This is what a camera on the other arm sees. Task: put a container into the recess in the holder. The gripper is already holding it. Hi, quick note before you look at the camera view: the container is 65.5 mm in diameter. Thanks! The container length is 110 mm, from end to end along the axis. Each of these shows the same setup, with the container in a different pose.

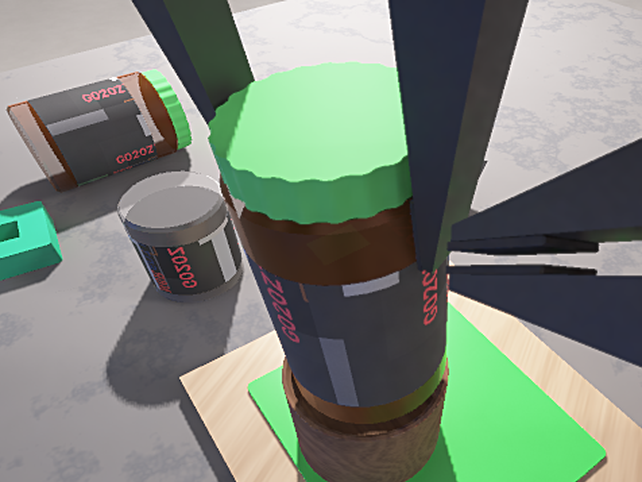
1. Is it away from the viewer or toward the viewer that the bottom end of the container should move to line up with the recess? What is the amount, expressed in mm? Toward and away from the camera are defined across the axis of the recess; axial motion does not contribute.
Away, 2.8 mm
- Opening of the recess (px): (366, 365)
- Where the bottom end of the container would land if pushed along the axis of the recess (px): (370, 370)

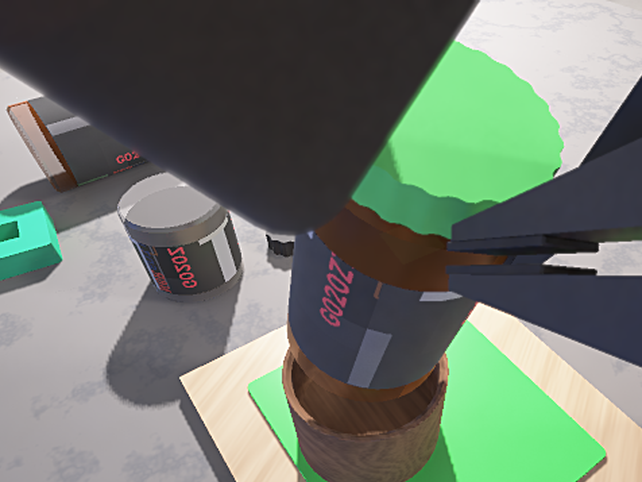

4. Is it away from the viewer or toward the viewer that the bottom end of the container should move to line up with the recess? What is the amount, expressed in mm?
Toward, 3.8 mm
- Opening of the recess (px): (366, 365)
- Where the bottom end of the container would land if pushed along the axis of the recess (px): (366, 358)

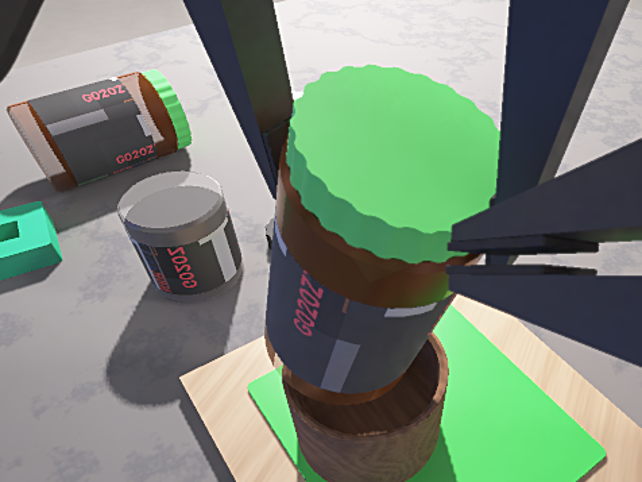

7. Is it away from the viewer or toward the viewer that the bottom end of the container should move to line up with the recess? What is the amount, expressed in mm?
Toward, 10.1 mm
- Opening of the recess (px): (366, 365)
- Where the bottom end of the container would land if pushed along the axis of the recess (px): (341, 349)

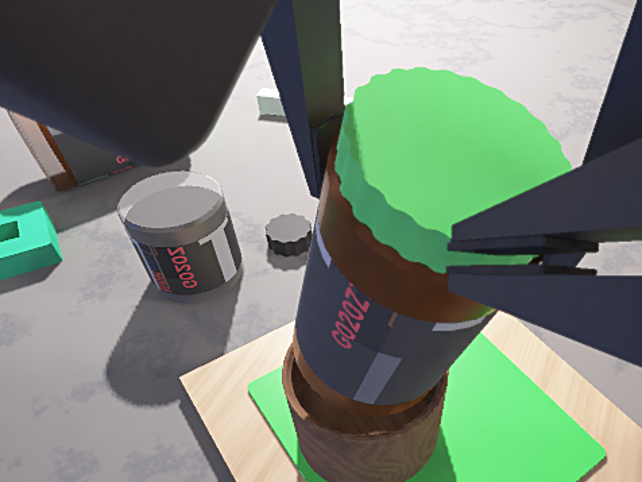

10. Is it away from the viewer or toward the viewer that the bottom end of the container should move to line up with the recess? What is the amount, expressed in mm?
Toward, 2.1 mm
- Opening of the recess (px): (366, 365)
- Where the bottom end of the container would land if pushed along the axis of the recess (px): (369, 361)

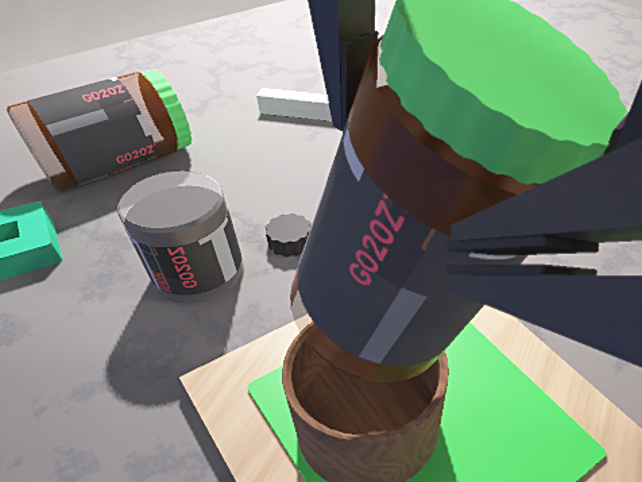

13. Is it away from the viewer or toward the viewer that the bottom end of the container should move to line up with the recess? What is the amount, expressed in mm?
Toward, 3.3 mm
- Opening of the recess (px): (366, 365)
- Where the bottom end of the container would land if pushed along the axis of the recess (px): (372, 359)

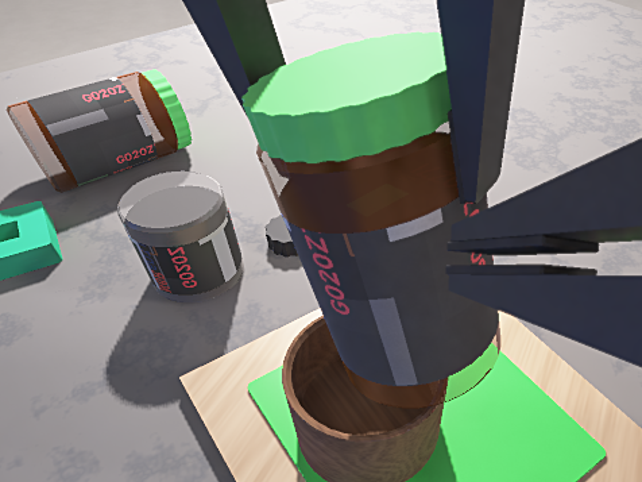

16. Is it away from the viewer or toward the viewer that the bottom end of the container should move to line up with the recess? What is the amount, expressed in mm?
Away, 3.4 mm
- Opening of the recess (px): (366, 365)
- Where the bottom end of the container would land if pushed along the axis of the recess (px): (419, 372)
